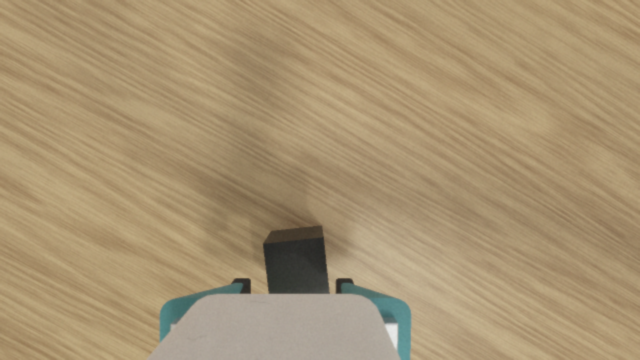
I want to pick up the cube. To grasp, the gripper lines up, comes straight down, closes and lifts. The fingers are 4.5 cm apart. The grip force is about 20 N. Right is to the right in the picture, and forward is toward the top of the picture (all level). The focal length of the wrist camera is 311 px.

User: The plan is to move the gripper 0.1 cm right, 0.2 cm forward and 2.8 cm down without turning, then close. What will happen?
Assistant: It's held firmly, and lifts cleanly.
